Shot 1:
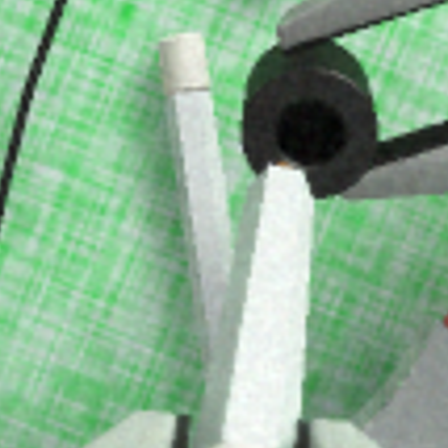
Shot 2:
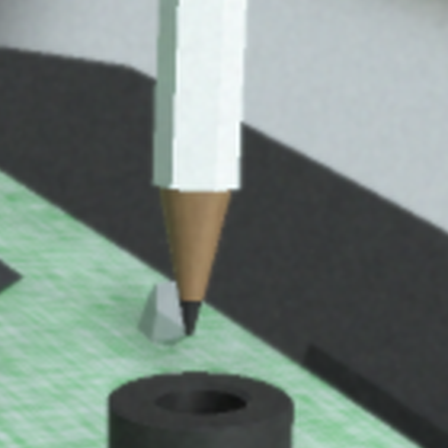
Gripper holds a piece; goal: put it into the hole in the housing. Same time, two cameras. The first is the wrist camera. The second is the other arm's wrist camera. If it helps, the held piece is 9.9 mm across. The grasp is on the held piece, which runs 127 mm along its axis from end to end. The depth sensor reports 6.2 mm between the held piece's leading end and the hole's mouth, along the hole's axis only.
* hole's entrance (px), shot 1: [310, 135]
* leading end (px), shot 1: [284, 164]
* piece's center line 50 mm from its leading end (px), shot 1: [271, 264]
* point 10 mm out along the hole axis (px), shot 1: [311, 151]
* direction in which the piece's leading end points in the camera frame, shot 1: [0.07, -0.42, 0.91]
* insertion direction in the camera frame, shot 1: [0.04, -0.43, 0.90]
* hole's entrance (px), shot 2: [200, 397]
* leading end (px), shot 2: [189, 334]
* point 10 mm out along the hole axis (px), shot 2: [202, 314]
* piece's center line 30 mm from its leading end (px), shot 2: [199, 82]
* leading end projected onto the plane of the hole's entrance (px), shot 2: [188, 384]
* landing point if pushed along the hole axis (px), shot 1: [284, 154]
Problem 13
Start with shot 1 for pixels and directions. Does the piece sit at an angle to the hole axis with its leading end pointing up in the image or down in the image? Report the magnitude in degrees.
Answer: down, 1°
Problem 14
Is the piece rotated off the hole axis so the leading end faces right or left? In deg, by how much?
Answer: right, 2°
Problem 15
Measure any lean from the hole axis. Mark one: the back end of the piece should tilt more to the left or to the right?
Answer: right
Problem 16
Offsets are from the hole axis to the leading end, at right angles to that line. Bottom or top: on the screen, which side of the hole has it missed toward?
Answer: bottom
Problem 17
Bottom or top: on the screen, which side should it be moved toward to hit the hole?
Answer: top
